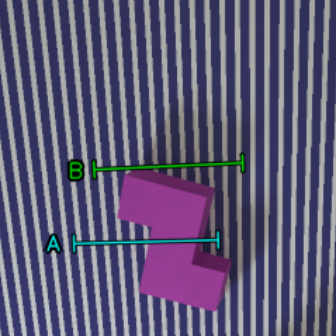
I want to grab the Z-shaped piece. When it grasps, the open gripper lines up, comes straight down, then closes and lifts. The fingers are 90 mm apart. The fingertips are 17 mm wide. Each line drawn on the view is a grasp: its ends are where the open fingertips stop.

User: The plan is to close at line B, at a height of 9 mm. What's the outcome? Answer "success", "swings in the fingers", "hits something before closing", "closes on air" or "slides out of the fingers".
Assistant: slides out of the fingers
